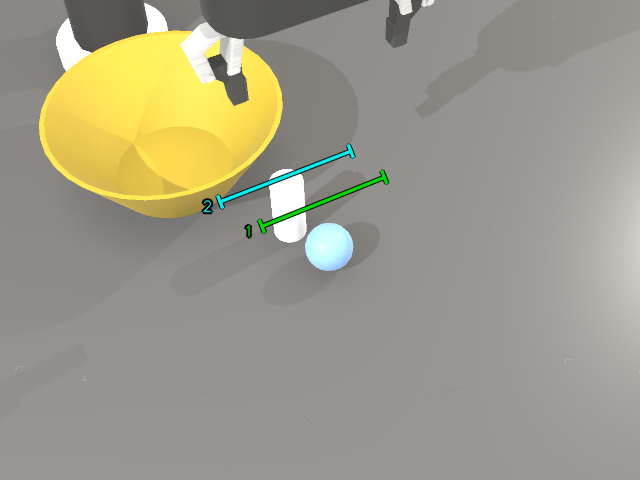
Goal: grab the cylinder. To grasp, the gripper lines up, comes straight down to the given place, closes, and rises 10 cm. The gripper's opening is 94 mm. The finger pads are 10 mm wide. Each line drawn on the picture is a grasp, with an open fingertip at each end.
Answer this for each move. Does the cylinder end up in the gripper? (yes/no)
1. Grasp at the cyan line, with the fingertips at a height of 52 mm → no
